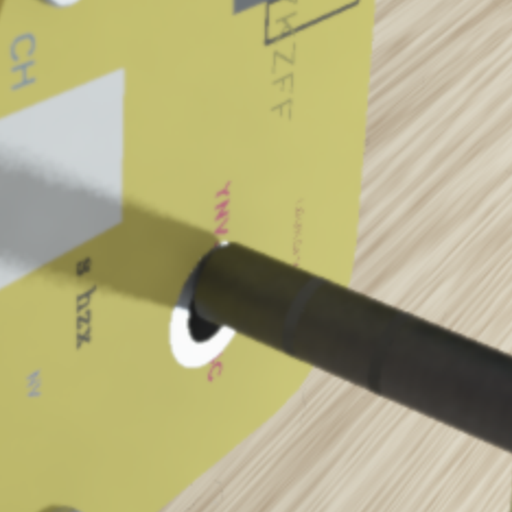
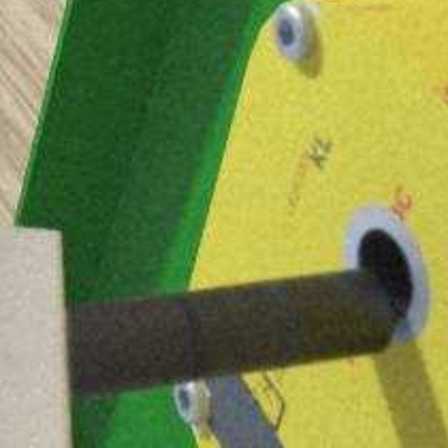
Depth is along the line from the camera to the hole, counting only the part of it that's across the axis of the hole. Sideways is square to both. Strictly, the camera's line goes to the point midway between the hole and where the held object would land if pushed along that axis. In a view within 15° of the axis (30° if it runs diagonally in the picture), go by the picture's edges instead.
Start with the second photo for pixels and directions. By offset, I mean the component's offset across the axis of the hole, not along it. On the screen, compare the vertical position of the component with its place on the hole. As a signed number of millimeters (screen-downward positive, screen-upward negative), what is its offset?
+2.4 mm
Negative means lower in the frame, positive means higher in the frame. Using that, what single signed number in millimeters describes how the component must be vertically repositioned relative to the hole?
+2.4 mm
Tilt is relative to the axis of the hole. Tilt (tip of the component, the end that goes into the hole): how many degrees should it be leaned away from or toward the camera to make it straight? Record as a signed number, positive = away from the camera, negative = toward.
-2°
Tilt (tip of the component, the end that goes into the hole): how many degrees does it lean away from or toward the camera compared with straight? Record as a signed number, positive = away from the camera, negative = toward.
2°
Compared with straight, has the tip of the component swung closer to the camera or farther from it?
farther
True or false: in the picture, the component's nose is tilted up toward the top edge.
False
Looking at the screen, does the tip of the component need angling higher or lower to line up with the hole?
Higher
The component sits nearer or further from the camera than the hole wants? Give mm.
Further, 1.8 mm.
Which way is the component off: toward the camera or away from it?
Away from the camera, 1.8 mm.
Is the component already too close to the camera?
No
